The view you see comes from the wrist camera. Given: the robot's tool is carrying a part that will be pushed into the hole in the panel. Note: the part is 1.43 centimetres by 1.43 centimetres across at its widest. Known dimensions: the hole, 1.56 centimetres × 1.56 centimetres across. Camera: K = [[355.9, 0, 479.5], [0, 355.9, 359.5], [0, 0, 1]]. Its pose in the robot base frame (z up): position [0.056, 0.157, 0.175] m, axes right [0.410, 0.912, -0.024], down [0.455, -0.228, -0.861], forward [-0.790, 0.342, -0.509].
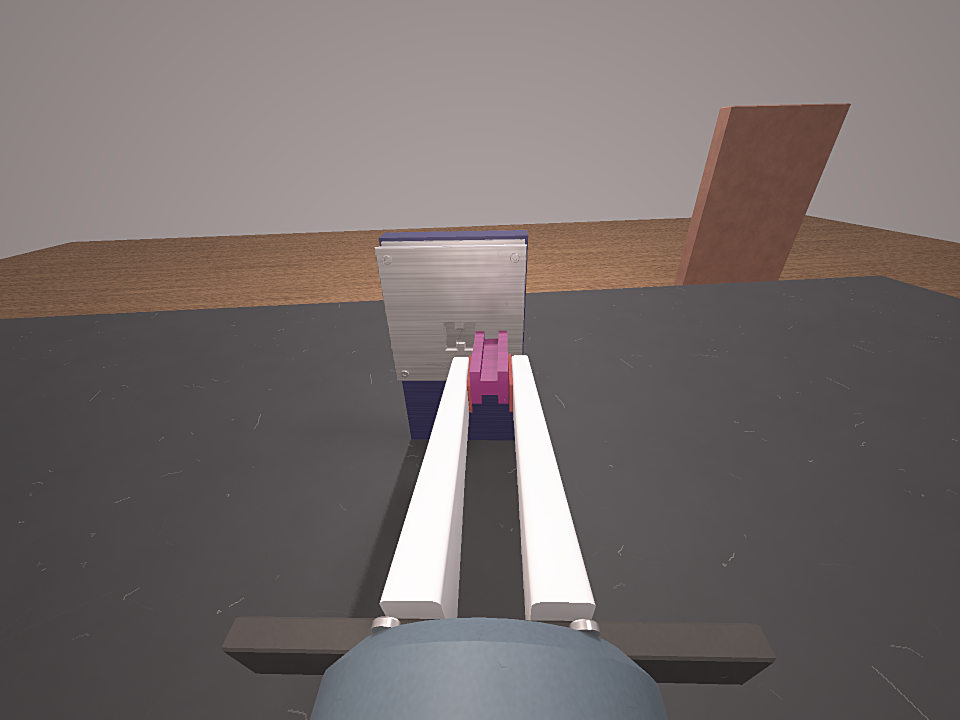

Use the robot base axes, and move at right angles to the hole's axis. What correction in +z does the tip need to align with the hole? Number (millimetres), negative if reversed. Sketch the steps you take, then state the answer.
Move right ≈ -16.3 mm, along [0.44, 0.89, -0.13]
Move away from the camera ≈ 10.4 mm, along [-0.06, -0.11, -0.99]
z: -16.3 × -0.13 + 10.4 × -0.99 = -8.2 mm
Final answer: -8.2
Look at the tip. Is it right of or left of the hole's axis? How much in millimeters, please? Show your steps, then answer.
Tip at (491,344), hole at (460,336)
Gap along the axis ≈ 25.1 mm
Pushed straight in, it lands at (492,322)
Its miss has a component of 30.5 px right
Scale that way ≈ 1.88 px/mm
Offset = 30.5 / 1.88 = 16.2 mm
Final answer: Right, 16.2 mm
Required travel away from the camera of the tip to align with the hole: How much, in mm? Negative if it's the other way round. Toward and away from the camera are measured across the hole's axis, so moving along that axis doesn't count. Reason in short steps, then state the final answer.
Tip at (491,344), hole at (460,336)
Gap along the axis ≈ 25.1 mm
Pushed straight in, it lands at (492,322)
Its miss has a component of 17.6 px toward the camera
Scale that way ≈ 1.69 px/mm
Offset = 17.6 / 1.69 = 10.4 mm
Final answer: 10.4
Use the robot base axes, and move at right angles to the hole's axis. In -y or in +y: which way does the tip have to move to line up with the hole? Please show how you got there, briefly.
Move right ≈ -16.3 mm, along [0.44, 0.89, -0.13]
Move away from the camera ≈ 10.4 mm, along [-0.06, -0.11, -0.99]
y: -16.3 × 0.89 + 10.4 × -0.11 = -15.7 mm
Final answer: -y
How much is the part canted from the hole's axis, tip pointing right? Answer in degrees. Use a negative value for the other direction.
1
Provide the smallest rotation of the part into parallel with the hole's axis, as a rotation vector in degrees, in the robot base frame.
[1, 1, 1]
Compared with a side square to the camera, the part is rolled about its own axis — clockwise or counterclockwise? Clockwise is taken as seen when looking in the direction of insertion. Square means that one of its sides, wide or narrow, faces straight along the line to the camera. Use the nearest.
Counterclockwise
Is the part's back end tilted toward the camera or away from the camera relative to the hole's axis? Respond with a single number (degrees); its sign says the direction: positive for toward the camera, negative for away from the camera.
1
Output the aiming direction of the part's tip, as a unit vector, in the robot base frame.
[-0.89, 0.46, -0.02]
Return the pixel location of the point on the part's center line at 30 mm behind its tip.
(489,379)
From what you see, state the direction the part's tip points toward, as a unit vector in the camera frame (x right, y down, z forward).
[0.06, -0.49, 0.87]
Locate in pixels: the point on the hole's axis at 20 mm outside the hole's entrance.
(456,354)
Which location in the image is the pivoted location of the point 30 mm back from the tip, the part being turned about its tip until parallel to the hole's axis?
(491,380)
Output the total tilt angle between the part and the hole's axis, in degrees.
2 degrees
